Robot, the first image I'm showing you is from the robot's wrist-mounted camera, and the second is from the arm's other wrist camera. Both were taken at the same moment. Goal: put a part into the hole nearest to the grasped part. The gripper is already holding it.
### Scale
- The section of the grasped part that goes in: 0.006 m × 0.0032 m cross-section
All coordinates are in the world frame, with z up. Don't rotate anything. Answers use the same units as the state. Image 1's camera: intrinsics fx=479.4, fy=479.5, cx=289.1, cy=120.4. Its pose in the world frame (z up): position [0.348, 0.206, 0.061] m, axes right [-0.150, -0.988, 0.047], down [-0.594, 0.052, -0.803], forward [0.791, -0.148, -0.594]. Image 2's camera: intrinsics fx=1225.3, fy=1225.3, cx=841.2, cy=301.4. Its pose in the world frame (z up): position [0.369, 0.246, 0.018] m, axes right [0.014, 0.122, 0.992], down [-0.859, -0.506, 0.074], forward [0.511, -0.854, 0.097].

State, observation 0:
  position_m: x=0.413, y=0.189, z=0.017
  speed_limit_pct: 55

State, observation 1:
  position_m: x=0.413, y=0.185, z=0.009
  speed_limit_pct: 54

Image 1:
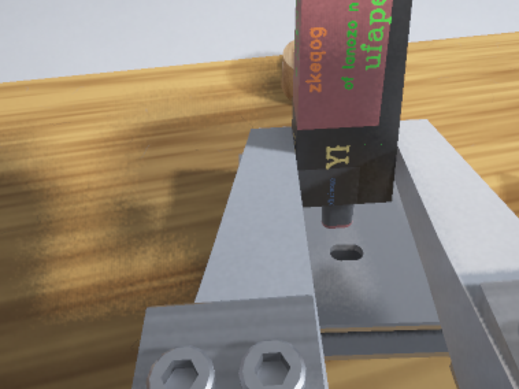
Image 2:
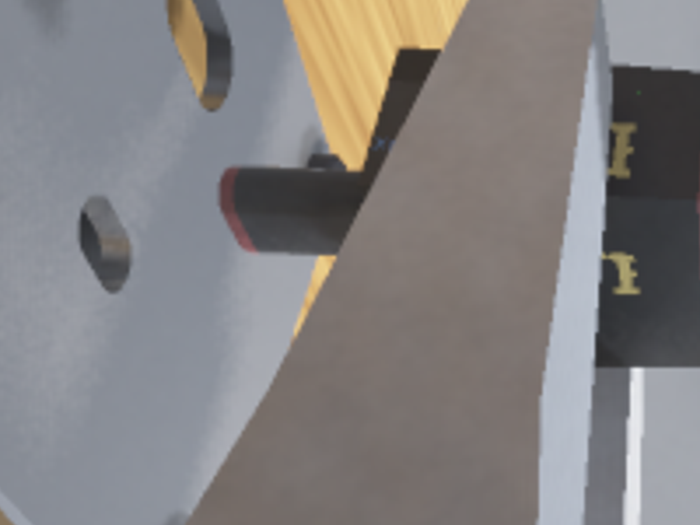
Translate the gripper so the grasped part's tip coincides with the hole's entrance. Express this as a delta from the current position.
x=-0.001, y=-0.003, z=-0.008
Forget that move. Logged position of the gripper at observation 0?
x=0.413, y=0.189, z=0.017
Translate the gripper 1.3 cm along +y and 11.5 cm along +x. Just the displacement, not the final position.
x=0.115, y=0.013, z=0.000
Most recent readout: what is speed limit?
54%
